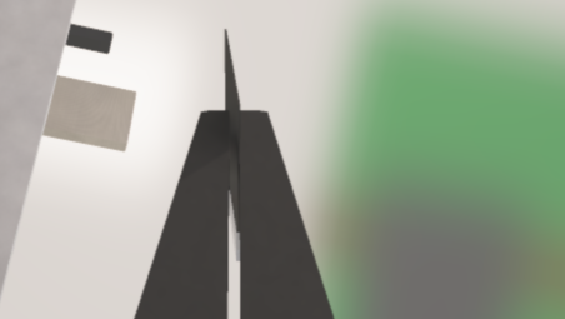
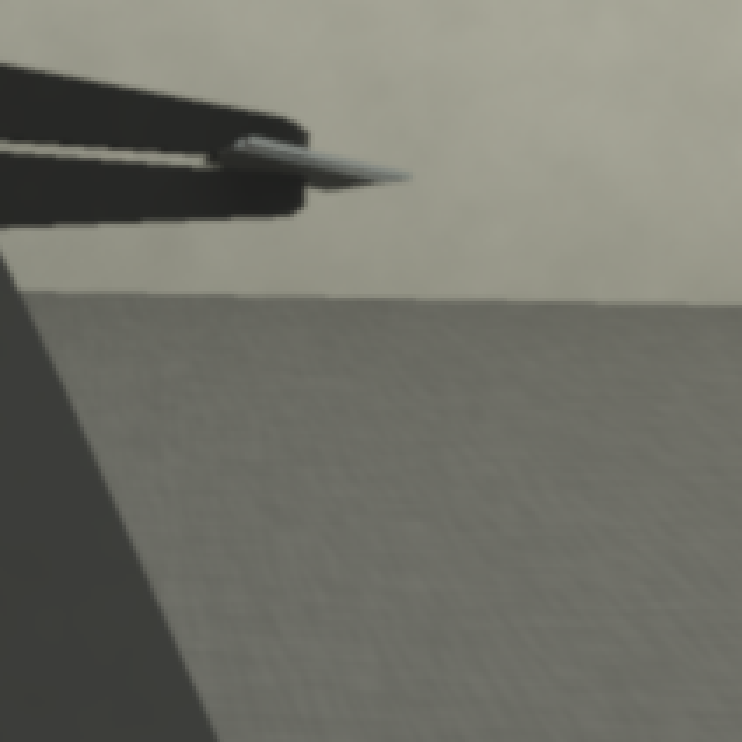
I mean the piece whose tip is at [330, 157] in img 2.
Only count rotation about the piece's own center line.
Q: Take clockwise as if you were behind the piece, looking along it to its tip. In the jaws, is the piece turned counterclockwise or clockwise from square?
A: counterclockwise
